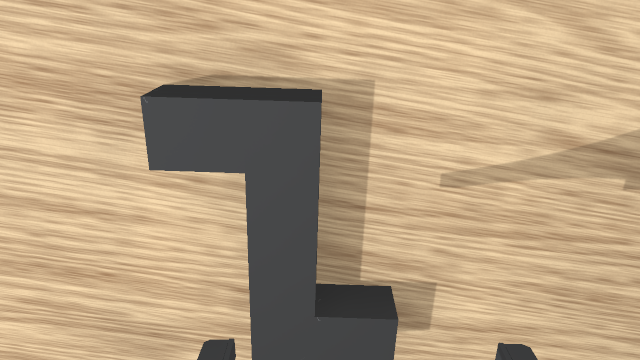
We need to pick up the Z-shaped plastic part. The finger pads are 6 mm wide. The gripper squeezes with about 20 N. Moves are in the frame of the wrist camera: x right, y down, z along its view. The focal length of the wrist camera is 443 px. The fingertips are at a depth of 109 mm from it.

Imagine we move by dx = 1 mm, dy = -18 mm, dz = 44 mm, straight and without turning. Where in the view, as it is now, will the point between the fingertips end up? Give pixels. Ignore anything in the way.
(354, 248)

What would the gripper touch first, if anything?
Nothing

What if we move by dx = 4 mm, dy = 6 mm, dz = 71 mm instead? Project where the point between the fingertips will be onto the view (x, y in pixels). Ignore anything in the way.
(357, 296)

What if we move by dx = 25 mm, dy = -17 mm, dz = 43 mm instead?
(425, 253)

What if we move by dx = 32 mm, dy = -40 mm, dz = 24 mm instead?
(462, 186)
